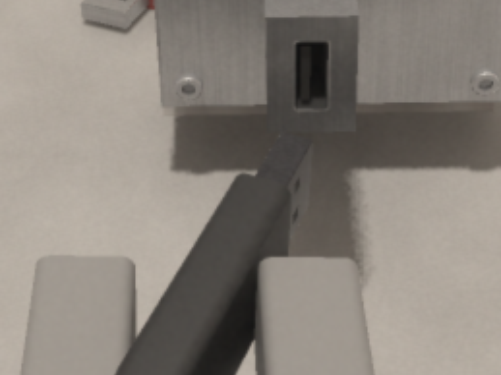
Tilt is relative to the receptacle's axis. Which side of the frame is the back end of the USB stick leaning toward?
Left
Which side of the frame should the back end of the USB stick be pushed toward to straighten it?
Right
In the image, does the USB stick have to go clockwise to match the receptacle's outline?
No.
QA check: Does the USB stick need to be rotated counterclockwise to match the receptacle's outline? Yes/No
Yes
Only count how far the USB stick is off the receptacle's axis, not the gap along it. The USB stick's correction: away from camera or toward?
Away from the camera.
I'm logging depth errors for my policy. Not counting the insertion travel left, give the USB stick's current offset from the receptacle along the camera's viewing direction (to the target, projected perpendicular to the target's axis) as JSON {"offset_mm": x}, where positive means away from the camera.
{"offset_mm": -1.0}
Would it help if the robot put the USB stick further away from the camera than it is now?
Yes
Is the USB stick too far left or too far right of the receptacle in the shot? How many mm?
Left, 3.1 mm
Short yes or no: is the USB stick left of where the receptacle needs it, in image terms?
Yes
